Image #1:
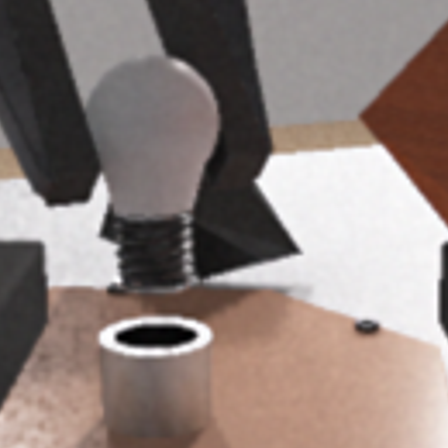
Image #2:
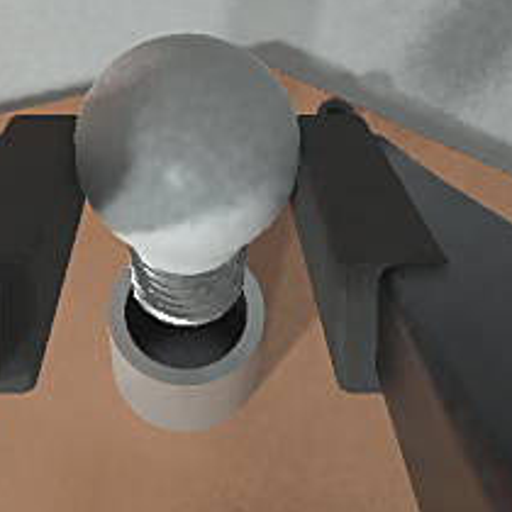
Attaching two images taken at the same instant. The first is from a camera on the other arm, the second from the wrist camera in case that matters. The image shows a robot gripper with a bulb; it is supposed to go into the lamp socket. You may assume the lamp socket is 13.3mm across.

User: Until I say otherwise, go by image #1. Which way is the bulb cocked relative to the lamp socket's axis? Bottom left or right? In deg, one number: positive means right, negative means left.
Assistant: 0
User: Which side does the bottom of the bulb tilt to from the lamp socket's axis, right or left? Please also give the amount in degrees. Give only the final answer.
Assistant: 0 degrees
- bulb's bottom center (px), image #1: (154, 283)
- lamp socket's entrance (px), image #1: (156, 335)
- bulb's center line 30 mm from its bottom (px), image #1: (150, 87)
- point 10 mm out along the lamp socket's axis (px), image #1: (154, 272)
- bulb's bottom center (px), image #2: (187, 274)
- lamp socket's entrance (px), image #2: (186, 310)
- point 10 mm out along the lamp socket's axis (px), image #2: (186, 267)
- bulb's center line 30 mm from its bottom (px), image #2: (187, 113)
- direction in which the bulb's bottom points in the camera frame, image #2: [0.00, 0.61, 0.79]
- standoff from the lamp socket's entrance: 8.3 mm
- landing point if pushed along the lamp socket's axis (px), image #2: (187, 310)
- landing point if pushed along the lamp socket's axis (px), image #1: (155, 336)
